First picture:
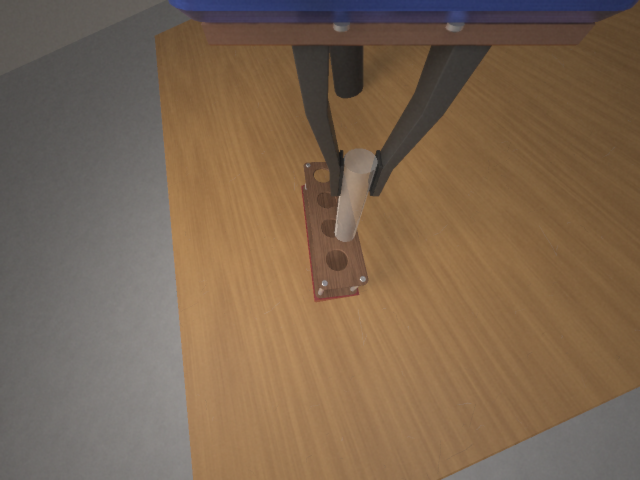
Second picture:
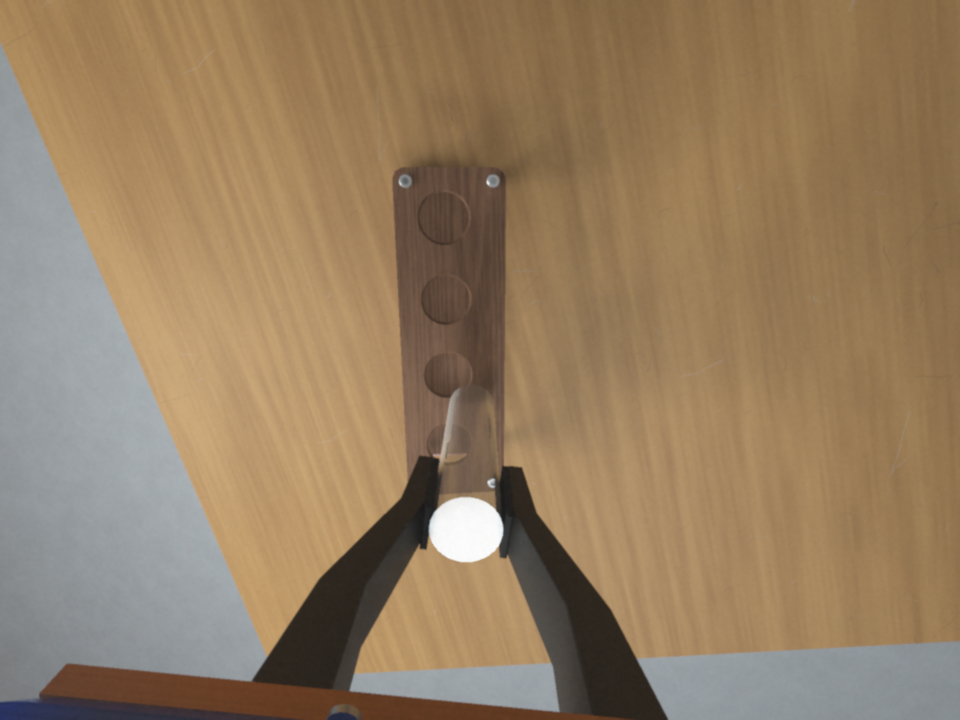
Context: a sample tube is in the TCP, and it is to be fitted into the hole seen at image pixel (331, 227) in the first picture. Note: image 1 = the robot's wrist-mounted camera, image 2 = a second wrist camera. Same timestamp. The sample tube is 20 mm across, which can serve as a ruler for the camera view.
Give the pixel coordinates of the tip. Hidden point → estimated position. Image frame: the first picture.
(344, 233)
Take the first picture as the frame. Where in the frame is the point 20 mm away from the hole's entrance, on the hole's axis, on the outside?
(334, 217)
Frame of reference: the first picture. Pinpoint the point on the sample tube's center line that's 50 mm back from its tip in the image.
(351, 204)
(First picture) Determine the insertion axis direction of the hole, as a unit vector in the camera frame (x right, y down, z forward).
[-0.10, 0.45, 0.89]
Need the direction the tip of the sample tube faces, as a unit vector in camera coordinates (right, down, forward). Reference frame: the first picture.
[0.00, 0.45, 0.89]
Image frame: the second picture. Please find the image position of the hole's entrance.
(448, 375)
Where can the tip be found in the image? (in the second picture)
(471, 404)
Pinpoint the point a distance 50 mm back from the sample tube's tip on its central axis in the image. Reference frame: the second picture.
(469, 454)
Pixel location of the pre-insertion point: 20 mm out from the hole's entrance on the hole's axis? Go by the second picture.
(450, 389)
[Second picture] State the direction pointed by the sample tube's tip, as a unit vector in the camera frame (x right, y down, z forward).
[0.00, -0.27, 0.96]
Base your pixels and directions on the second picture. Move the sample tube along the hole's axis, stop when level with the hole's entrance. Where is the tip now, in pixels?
(470, 397)
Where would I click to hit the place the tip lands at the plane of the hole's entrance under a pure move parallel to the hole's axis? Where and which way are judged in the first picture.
(343, 236)
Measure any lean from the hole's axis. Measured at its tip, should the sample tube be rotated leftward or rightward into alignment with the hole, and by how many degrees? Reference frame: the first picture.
Leftward, 5°
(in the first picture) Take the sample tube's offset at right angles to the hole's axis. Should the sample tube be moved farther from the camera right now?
Yes
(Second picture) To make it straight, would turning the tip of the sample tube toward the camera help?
Yes
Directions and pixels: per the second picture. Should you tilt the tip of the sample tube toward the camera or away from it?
toward
